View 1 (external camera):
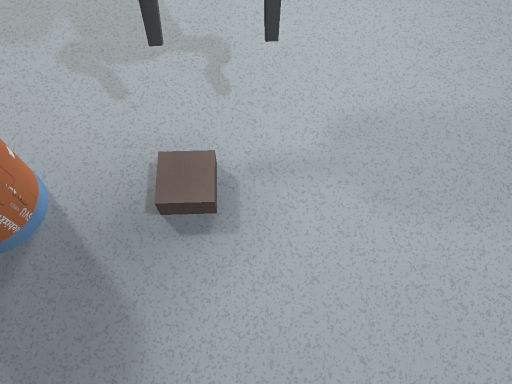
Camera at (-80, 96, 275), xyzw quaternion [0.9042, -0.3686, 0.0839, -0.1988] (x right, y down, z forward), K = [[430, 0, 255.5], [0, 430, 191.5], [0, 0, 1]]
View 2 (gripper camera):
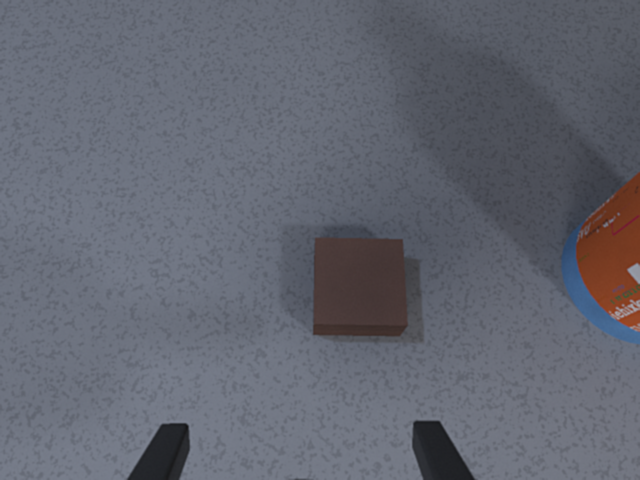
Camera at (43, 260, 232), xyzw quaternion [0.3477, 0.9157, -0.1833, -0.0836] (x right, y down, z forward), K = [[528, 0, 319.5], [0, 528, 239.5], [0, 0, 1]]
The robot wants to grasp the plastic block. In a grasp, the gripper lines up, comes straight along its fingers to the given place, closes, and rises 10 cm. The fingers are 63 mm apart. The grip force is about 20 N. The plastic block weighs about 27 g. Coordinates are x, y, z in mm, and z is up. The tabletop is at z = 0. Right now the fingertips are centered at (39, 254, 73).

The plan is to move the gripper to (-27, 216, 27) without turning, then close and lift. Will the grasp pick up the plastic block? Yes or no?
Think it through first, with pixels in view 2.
Open fingertips: (286, 258) and (437, 258)
Their height above the table: 27 mm
Way in: clear.
Between the pads: nothing. They close 6 mm short of it.
Answer: No

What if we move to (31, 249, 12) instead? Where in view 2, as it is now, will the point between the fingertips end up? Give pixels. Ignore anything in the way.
(309, 419)

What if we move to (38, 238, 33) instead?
(275, 406)

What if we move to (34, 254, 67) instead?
(314, 425)

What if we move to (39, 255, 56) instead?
(304, 442)

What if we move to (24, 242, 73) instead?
(315, 369)

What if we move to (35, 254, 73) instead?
(311, 427)

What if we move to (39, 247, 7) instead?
(291, 431)
